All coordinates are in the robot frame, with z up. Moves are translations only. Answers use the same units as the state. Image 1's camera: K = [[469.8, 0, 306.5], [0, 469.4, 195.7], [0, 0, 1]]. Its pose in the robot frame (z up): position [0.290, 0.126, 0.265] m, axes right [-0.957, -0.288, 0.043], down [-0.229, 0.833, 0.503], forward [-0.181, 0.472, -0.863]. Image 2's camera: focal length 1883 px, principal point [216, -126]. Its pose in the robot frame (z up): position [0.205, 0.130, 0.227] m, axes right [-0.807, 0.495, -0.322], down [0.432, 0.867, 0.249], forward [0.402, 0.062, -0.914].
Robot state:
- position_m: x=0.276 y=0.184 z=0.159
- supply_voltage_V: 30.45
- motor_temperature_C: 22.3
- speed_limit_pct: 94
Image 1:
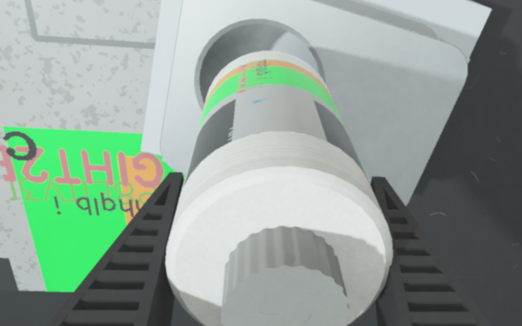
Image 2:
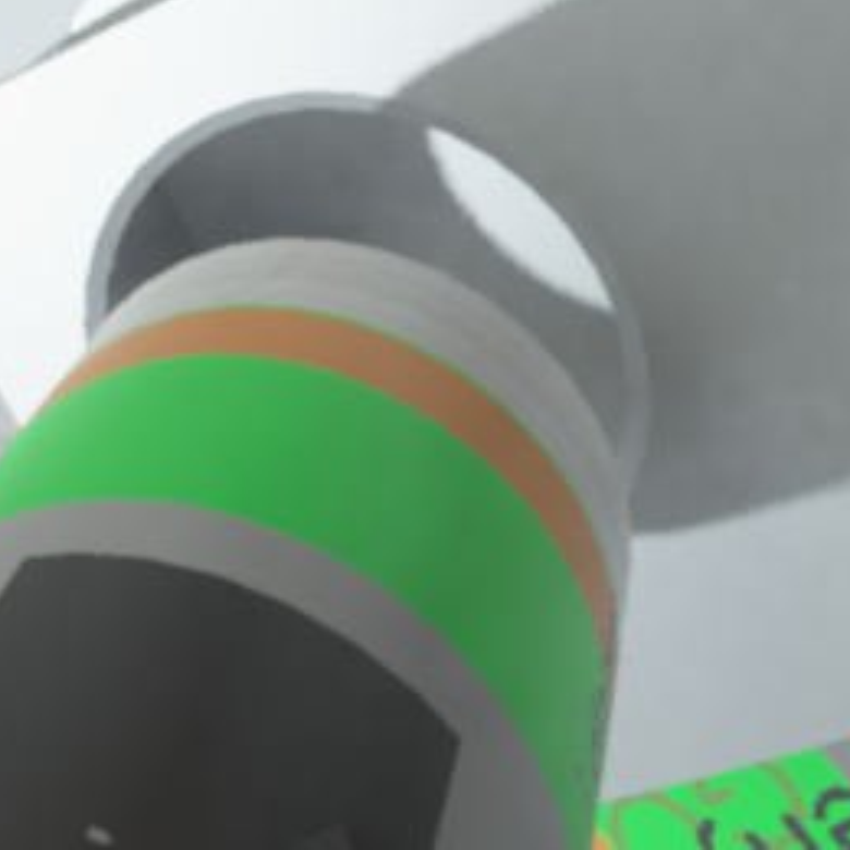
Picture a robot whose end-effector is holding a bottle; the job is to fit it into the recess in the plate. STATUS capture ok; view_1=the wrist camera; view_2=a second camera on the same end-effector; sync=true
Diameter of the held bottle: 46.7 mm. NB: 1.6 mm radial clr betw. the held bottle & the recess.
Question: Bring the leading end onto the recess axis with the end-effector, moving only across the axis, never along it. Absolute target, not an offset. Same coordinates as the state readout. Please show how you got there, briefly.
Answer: Now at x=0.276 y=0.184 z=0.159
Move by x=0.005 y=-0.001 z=0.000
x: 0.276 + 0.005 = 0.281
y: 0.184 - 0.001 = 0.183
z: 0.159 + 0.000 = 0.159
So: x=0.281 y=0.183 z=0.159
